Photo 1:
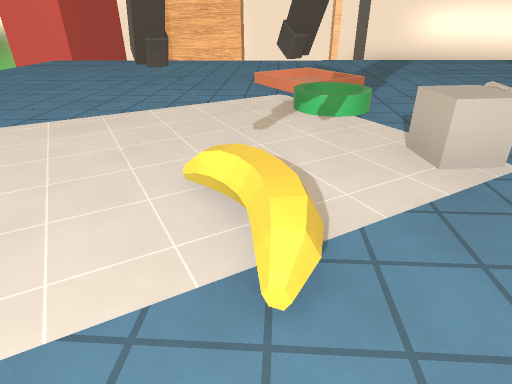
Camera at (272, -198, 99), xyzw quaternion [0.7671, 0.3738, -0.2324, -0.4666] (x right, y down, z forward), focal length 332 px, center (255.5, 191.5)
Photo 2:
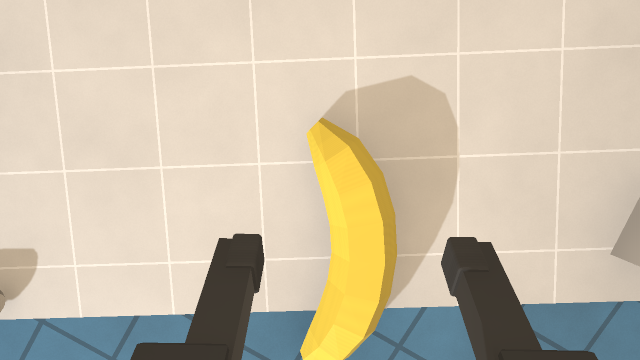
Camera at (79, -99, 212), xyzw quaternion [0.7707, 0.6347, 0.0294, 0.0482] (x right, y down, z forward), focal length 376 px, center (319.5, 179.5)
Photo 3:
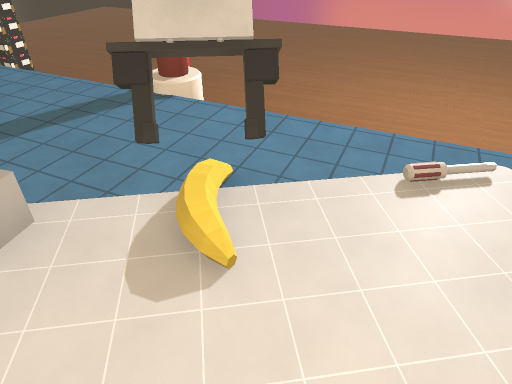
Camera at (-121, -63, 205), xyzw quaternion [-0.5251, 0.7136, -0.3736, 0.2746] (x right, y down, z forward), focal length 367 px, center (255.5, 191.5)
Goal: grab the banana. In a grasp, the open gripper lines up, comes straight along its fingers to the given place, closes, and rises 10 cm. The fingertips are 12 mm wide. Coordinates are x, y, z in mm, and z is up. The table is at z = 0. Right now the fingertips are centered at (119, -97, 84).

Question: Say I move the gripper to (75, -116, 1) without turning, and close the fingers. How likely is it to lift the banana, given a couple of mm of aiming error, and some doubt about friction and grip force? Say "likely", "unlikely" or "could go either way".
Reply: unlikely
